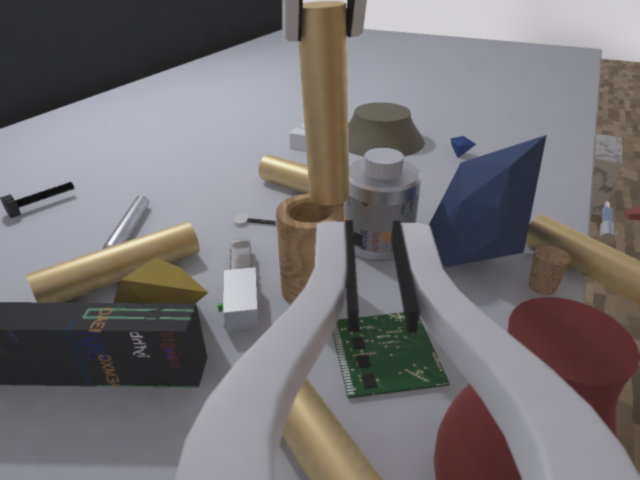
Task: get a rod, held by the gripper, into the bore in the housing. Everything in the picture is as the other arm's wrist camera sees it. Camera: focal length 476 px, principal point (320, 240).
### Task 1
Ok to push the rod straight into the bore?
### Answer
Not yet. Tilt the rod's rear end 2° to the right, pivoting on its leading end. Move the rod 12 mm to the left and 11 mm nearer to the camera. Then slide it straight in.
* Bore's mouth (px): (309, 209)
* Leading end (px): (329, 195)
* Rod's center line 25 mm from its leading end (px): (327, 158)
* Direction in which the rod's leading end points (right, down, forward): [0.05, 0.84, 0.55]
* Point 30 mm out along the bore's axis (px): (308, 164)
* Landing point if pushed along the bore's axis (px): (329, 200)
